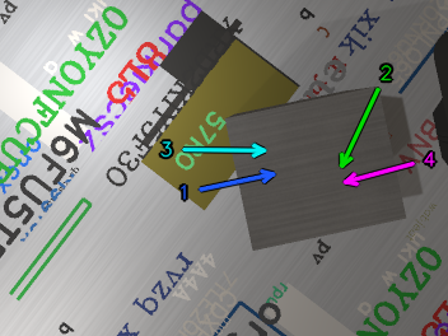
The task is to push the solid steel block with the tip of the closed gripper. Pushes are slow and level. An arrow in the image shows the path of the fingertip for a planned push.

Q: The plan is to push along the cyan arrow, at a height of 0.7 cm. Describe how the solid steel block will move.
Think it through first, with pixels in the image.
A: The push goes from [184, 149] to [264, 150].
In the image, it goes mostly right.
The center of mass is at [306, 157]. Projected to the push's height, it's at [300, 150].
The push's line passes through the center of mass.
Pushing right, through the center of mass, slides it with almost no turn.
Answer: It slides along with almost no turn.
